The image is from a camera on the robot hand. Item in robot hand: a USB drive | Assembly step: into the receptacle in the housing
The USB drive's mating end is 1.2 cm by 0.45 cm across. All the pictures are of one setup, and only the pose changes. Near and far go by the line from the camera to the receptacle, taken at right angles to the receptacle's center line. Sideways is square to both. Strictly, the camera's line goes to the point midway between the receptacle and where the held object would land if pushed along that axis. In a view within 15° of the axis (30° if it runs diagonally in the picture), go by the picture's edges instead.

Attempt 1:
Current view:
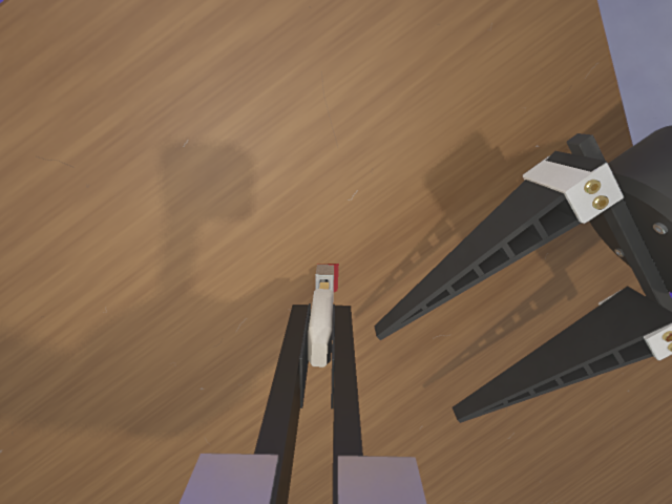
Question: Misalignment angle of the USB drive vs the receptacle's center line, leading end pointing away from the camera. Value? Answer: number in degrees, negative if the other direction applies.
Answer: 0
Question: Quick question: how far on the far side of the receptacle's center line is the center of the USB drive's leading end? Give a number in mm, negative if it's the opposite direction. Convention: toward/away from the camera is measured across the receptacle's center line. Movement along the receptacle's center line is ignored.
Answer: 0.0
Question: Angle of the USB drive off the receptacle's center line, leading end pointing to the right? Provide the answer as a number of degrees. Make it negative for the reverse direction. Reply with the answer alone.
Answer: 0
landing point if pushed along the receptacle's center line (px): (324, 290)

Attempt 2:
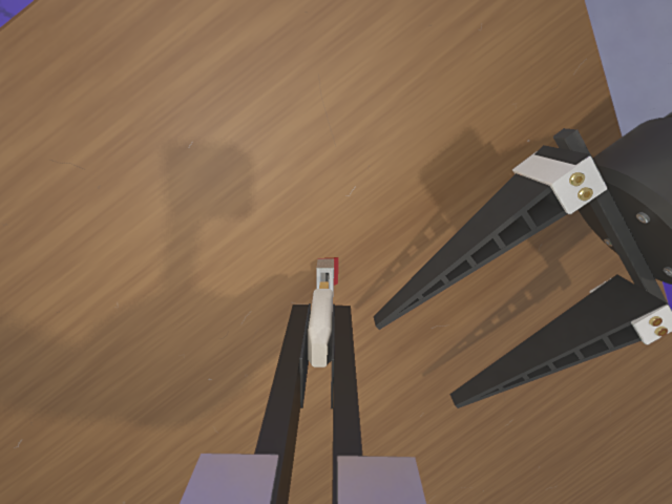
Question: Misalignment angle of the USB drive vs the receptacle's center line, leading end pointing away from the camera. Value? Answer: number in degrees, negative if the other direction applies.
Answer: 0
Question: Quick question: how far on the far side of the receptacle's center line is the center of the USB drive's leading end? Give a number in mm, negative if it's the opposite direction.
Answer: 0.0
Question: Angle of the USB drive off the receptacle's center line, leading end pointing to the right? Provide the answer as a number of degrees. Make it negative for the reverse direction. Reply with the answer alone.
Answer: 0
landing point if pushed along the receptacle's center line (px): (324, 283)

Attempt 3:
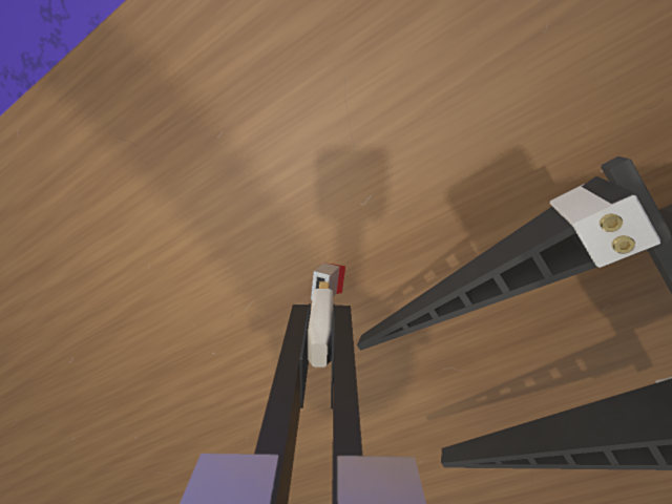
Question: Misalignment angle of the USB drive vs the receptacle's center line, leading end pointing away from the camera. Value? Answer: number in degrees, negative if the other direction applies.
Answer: 12
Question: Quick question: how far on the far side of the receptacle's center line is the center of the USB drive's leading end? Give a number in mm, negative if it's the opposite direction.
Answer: -3.2
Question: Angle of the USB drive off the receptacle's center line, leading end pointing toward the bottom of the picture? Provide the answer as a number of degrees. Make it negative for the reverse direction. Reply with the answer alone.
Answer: -16
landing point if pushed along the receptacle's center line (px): (327, 288)

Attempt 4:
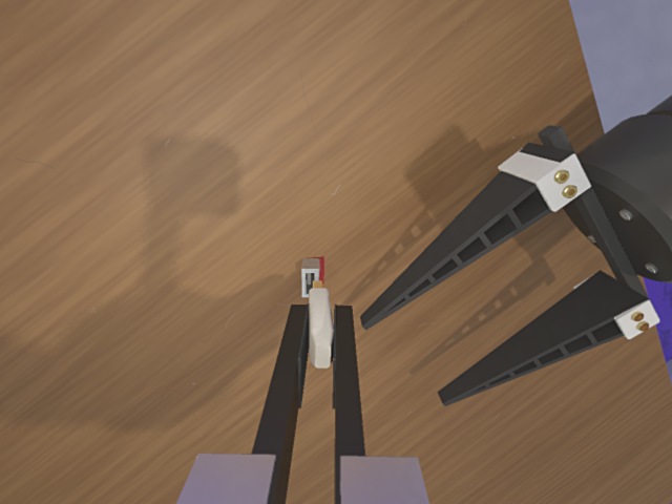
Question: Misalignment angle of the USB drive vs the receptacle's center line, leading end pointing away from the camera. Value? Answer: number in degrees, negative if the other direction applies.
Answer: -1
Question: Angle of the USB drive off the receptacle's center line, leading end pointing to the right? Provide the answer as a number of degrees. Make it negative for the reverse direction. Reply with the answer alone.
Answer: -3
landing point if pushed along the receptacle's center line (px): (317, 283)

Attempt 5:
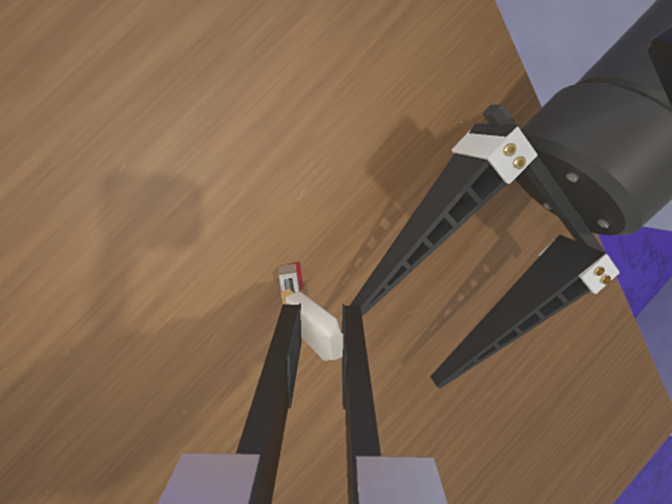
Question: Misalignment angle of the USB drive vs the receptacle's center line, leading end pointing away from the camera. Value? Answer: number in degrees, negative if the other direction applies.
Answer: 4
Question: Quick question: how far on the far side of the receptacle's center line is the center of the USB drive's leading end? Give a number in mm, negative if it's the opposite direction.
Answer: 1.5
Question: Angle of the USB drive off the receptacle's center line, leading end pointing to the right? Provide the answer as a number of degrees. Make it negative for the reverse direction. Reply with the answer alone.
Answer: -20
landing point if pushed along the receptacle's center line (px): (286, 291)

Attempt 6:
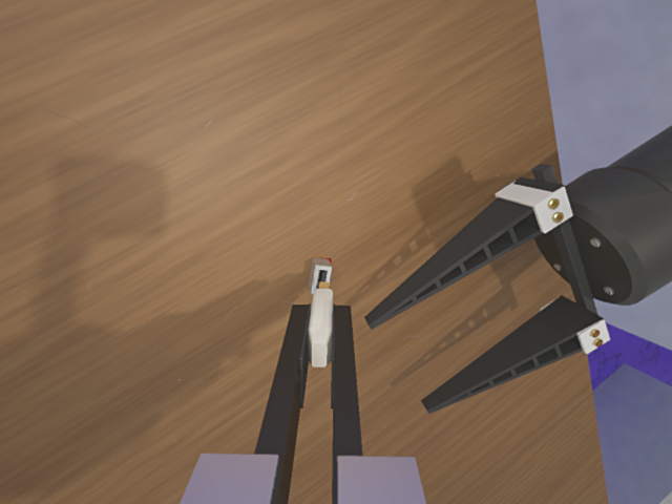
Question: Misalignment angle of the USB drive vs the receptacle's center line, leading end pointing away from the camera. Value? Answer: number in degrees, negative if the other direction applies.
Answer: -1
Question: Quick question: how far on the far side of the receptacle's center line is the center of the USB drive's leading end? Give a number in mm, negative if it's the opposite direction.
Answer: 1.3
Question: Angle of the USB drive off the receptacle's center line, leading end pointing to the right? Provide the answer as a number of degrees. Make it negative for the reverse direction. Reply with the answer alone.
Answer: 11
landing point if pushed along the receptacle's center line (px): (320, 283)

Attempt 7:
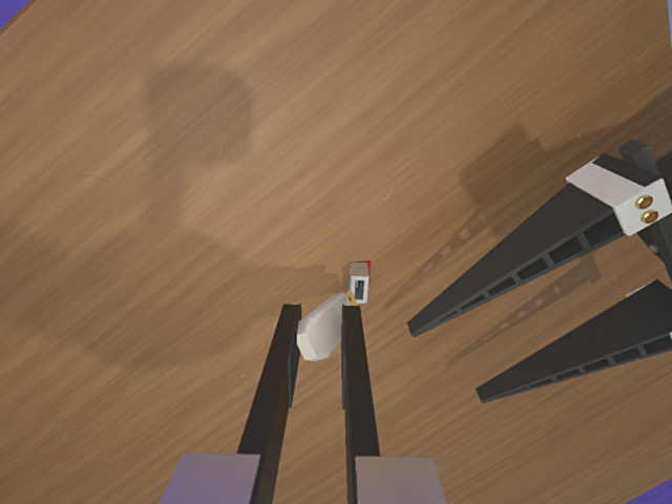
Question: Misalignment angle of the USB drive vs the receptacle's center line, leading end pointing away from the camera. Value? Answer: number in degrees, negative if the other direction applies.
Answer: 18
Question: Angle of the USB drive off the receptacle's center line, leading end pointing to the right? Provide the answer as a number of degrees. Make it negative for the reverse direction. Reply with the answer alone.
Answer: 20
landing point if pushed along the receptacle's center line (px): (351, 290)

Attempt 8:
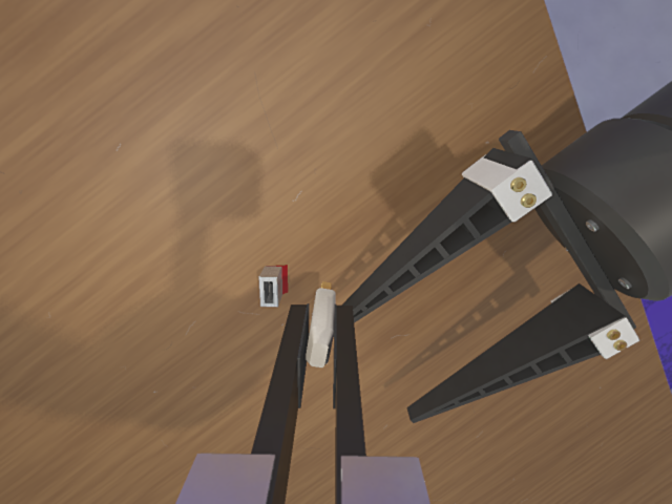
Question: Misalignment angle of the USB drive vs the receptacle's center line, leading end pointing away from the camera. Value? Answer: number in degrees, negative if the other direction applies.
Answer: 0
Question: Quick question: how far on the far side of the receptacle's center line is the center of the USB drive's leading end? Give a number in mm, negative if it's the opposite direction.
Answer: -8.4
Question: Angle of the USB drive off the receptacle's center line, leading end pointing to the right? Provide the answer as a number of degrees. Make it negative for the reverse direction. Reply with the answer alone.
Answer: 0
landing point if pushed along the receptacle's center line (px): (325, 291)
